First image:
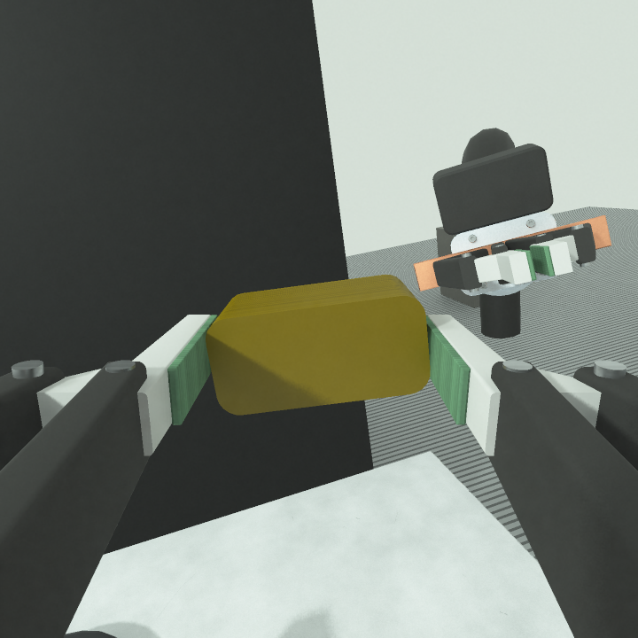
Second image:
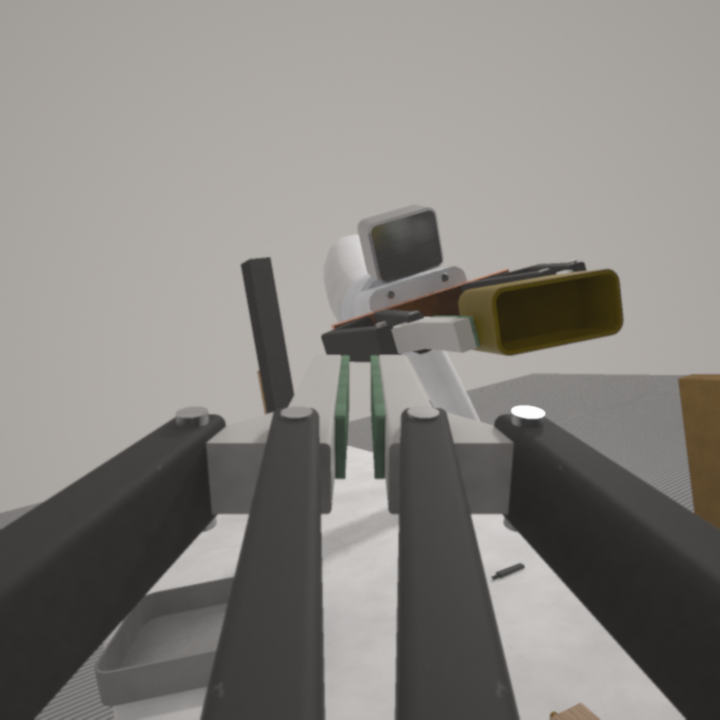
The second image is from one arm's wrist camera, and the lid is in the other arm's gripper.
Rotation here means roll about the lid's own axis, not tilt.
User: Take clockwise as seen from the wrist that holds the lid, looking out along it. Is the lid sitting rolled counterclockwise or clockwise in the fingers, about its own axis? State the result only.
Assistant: counterclockwise

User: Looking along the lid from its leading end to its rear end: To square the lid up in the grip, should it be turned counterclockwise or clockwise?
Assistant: counterclockwise

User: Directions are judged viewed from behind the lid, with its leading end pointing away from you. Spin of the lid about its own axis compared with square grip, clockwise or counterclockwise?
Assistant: counterclockwise
